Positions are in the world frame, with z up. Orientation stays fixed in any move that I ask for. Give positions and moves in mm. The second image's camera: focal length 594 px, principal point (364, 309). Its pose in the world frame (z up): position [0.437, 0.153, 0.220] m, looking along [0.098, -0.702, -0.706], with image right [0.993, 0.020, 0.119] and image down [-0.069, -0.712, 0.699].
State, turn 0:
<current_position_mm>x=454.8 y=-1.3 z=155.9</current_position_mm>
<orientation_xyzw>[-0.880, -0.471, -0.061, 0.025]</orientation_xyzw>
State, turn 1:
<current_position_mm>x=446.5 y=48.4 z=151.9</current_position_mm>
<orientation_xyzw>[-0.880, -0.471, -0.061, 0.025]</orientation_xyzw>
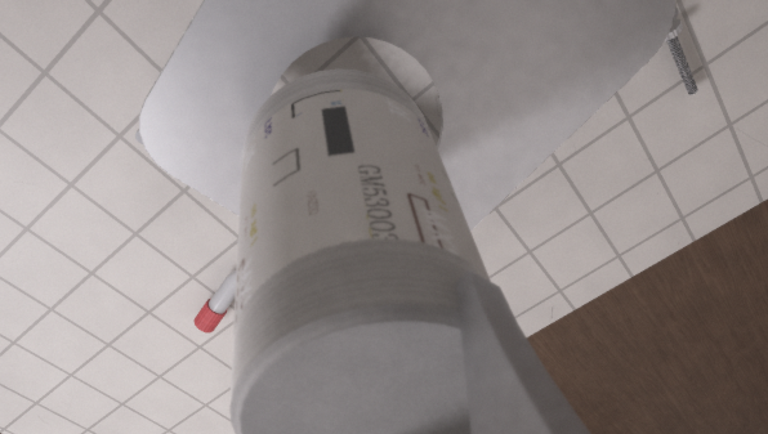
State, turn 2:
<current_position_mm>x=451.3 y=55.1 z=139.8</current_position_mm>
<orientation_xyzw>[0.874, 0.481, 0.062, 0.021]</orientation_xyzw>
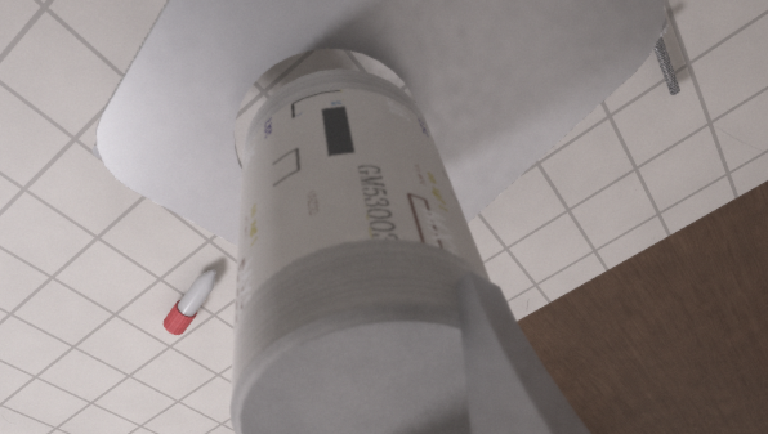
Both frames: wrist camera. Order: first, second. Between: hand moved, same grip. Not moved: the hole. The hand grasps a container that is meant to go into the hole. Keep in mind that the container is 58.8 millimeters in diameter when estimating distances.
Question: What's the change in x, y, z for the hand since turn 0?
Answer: x=-3.5 y=56.4 z=-16.1
